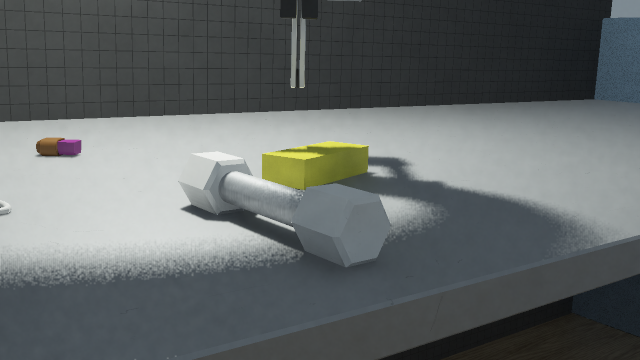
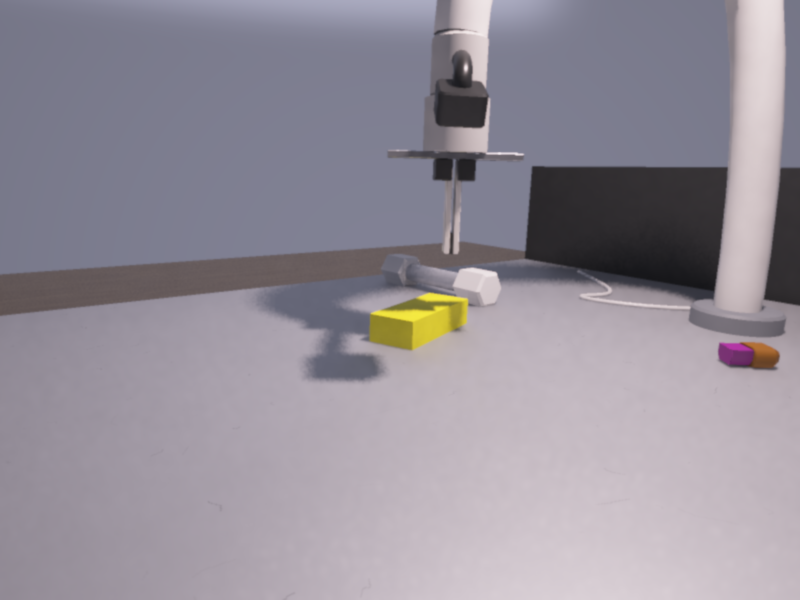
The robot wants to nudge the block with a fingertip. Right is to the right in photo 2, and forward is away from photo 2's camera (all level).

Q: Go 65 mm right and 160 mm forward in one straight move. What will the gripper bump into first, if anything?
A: Nothing
